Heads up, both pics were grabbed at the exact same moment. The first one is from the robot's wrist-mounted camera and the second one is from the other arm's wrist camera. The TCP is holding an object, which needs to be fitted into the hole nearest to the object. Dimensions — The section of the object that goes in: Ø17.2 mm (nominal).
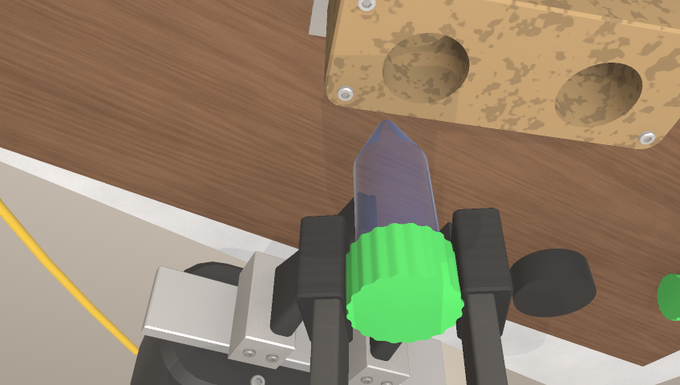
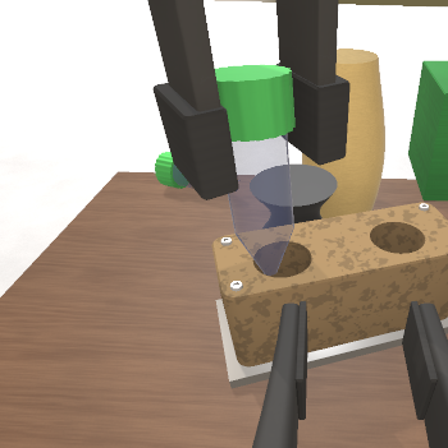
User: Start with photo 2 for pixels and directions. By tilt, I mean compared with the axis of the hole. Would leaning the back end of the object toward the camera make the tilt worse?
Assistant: No

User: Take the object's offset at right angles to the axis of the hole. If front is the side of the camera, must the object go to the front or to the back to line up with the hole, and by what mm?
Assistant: To the back, 15 mm.

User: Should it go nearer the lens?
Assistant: No

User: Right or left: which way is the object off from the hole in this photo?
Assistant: It's off to the left.

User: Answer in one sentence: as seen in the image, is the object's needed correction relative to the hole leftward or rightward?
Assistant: Its needed correction is rightward.

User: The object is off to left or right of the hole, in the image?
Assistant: Left
